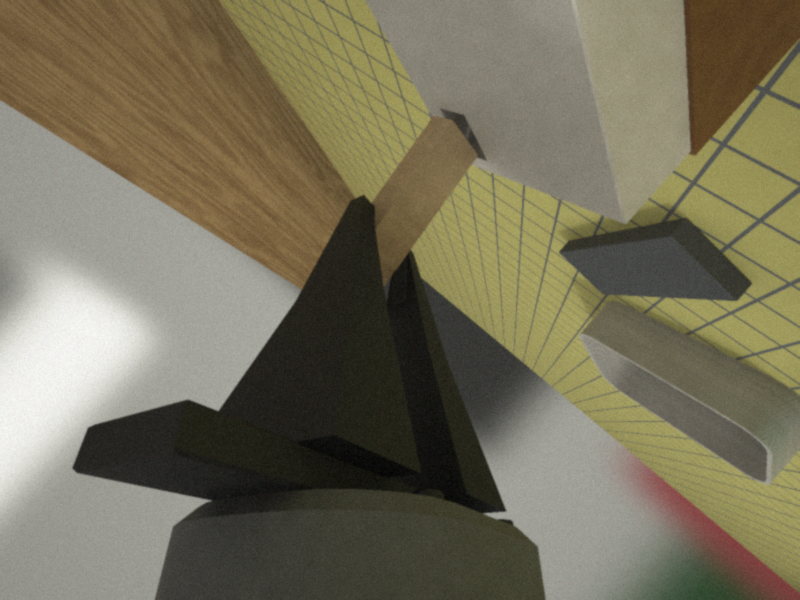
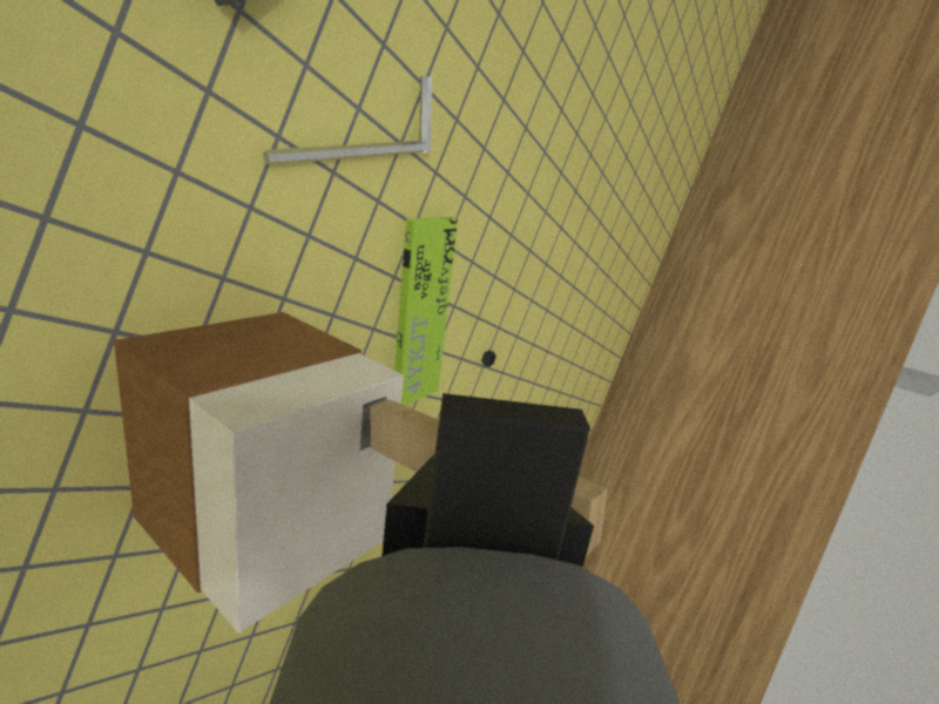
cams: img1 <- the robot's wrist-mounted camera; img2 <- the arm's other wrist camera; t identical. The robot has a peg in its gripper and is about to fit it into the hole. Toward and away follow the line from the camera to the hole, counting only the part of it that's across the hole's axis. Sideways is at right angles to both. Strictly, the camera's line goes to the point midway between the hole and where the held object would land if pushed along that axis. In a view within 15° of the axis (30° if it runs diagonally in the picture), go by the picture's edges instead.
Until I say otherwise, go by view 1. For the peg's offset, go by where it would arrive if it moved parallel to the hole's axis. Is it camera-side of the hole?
No.

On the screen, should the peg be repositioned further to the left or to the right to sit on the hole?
It should be repositioned further to the right.

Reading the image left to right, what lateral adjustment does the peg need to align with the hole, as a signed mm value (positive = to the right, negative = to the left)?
+1.6 mm

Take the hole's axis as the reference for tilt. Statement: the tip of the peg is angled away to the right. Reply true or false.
false

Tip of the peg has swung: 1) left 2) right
1

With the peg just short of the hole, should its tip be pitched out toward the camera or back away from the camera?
Back away from the camera

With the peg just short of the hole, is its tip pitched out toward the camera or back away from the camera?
Out toward the camera
